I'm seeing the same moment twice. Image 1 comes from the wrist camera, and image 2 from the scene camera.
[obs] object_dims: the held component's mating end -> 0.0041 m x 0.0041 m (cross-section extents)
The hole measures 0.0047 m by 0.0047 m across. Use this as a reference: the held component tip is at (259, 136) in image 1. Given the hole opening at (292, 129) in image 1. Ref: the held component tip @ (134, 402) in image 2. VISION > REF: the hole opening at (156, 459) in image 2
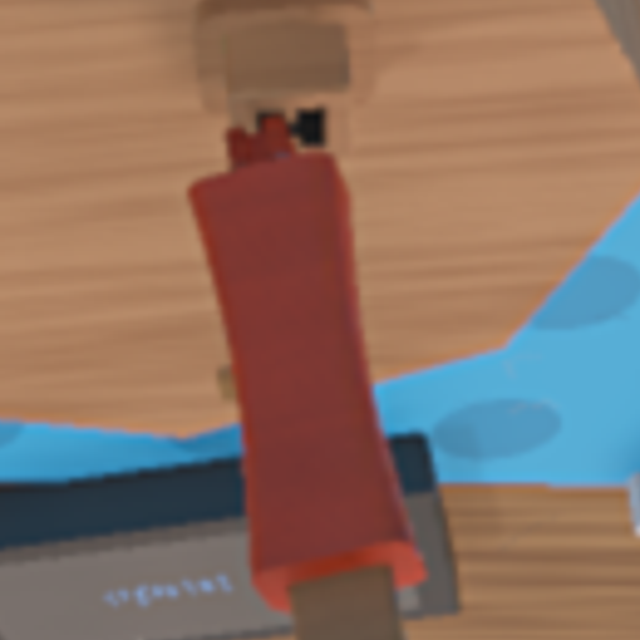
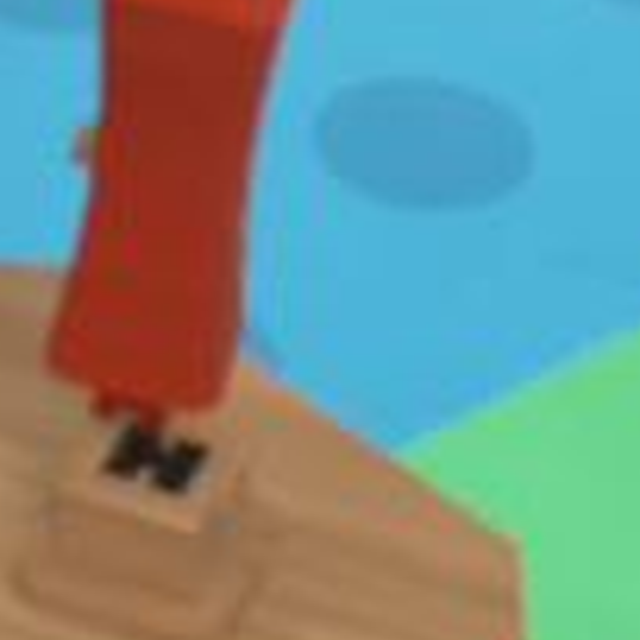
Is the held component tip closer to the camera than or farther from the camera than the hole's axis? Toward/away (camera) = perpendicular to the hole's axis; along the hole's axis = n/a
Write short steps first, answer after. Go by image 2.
Image 2: tip at (134, 402), hole at (156, 459)
Image 1: tip at (259, 136), hole at (292, 129)
Let g be the gap along the axis, d the offset away from image 2's camera, and s the offset to the right in image 2
s ≈ -1.4 mm
In image 2 it looks 2.9 mm out along the axis: 0.78 g + 0.63 d = 2.9
In image 1 it looks 0.2 mm out along the axis: 0.82 g - 0.54 d - 0.19 s = 0.2
Solving: g = 1.6 mm, d = 2.6 mm
So: farther
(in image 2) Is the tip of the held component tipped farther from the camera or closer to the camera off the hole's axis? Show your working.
Tip at (134, 402)
20 mm back along its center line: (178, 127)
If it were straight, that would be at (159, 101)
The difference has a component of 22.4 px closer to the camera
At about 11.21 px/mm, that's 22.4 / 11.21 = 2.0 mm
Its back end leans asin(2.0 / 20) = 6° that way, so its tip points farther from the camera
So: farther
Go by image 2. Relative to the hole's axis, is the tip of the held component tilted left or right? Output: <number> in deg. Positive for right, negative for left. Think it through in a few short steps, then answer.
Tip at (134, 402)
20 mm back along its center line: (178, 127)
If it were straight, that would be at (159, 101)
The difference has a component of 21.3 px right
At about 19.0 px/mm, that's 21.3 / 19.0 = 1.1 mm
Its back end leans asin(1.1 / 20) = 3° that way, so its tip points left
So: -3
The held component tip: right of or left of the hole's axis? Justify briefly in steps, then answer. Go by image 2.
Tip at (134, 402), hole at (156, 459)
Gap along the axis ≈ 1.7 mm
Pushed straight in, it lands at (132, 426)
Its miss has a component of 26.4 px left
Scale that way ≈ 18.32 px/mm
Offset = 26.4 / 18.32 = 1.4 mm
So: left
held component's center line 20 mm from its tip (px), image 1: (308, 405)
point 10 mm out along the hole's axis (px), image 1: (302, 253)
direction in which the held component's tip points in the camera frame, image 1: [-0.17, -0.93, 0.33]
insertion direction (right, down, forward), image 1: [-0.08, -0.91, 0.40]
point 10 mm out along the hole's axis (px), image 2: (168, 311)
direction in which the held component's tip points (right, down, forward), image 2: [-0.11, 0.80, 0.59]
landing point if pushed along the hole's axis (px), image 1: (257, 115)
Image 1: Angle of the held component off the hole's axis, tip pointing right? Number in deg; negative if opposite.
-5
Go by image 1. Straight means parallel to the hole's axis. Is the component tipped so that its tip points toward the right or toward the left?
Its tip points toward the left.
